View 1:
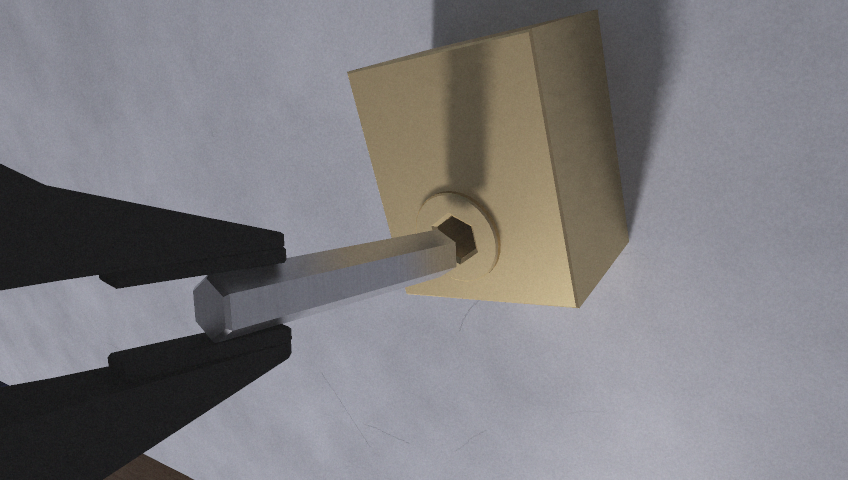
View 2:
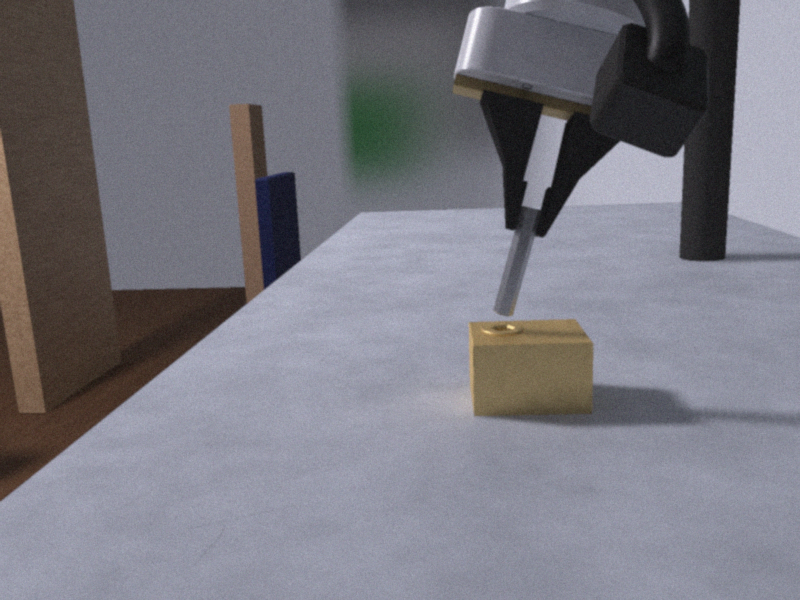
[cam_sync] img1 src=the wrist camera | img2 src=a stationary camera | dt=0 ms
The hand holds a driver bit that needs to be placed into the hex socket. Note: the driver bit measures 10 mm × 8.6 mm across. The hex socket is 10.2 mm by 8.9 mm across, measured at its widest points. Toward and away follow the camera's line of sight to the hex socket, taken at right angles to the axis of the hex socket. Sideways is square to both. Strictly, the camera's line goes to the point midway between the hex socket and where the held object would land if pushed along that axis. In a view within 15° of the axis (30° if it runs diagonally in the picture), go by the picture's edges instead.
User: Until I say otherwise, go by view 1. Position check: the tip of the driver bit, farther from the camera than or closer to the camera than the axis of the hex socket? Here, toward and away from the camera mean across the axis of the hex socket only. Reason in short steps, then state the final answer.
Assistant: View 1: tip at (440,252), hex socket at (454,238)
View 2: tip at (502,313), hex socket at (502,327)
Let g be the gap along the axis, d the offset away from view 1's camera, and s the offset downward in view 1
s ≈ 0.6 mm
In view 1 it looks 4.0 mm out along the axis: 0.65 g + 0.76 d = 4.0
In view 2 it looks 6.8 mm out along the axis: 0.97 g + 0.21 d - 0.15 s = 6.8
Solving: g = 7.3 mm, d = -1.0 mm
Answer: Closer
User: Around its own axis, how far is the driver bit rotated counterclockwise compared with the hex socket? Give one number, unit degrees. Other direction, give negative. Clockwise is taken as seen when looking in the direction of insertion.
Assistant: -2
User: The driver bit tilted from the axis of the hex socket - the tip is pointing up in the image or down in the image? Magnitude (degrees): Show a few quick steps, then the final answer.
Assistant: Tip at (440,252)
50 mm back along its center line: (226,305)
If it were straight, that would be at (253,395)
The difference has a component of 87.0 px up in the image
At about 7.05 px/mm, that's 87.0 / 7.05 = 12.3 mm
Its tail end leans asin(12.3 / 50) = 14° that way, so its tip points down in the image
Answer: Down, 14°
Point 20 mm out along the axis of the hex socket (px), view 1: (400,279)
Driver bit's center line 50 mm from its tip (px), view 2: (530,213)
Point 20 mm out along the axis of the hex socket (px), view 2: (502,288)
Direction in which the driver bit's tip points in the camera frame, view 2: [-0.23, 0.95, 0.21]
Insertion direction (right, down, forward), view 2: [0.04, 0.97, 0.23]
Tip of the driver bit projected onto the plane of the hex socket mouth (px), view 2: (502,328)
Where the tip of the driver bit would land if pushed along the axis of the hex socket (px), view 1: (458,239)
